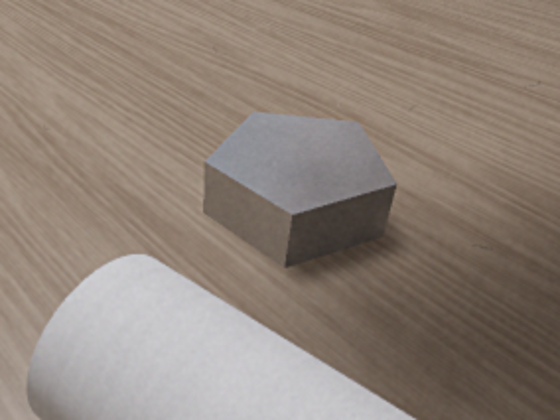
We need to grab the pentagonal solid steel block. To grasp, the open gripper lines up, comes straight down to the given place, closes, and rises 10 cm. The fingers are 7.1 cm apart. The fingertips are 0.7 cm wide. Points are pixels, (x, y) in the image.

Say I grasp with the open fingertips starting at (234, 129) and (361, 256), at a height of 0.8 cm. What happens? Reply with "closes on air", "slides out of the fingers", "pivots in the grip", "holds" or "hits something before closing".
holds
